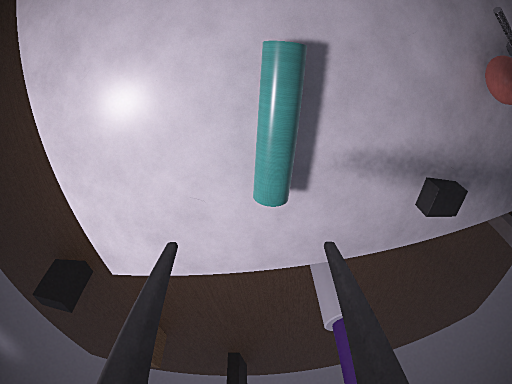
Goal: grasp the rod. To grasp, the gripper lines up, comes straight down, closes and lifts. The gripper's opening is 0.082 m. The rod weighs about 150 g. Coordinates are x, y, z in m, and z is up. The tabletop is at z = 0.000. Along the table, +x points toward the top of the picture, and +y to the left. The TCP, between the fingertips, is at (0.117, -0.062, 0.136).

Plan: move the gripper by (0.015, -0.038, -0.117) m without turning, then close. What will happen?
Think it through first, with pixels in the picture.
Open fingertips: (247, 145) and (331, 147)
Their height above the table: 0.019 m
Way in: clear.
The fingers overlap it by 0.019 m from their tips.
Width at the pads: 0.036 m
Once gripped, the pads press on it head-on.
Weight: about 150 g
Center of mass: (277, 126), 0.019 m horizontally from the middle of where it's gripped
The pads can hold that.
Answer: It's held firmly, and lifts cleanly.

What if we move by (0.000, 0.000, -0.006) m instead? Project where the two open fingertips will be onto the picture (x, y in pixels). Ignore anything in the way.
(180, 238) and (321, 237)

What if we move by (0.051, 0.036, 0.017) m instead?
(75, 180) and (262, 178)
